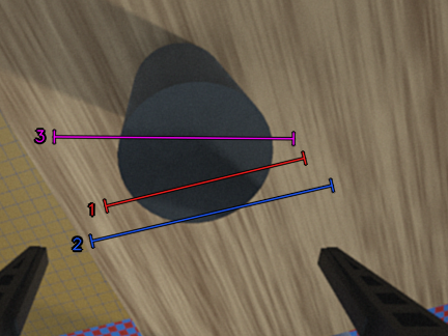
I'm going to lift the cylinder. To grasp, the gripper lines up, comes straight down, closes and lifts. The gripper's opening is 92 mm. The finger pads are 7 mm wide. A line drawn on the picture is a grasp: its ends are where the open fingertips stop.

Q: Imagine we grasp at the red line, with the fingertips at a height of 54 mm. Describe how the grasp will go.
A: A finger catches its edge, and pushes it aside.
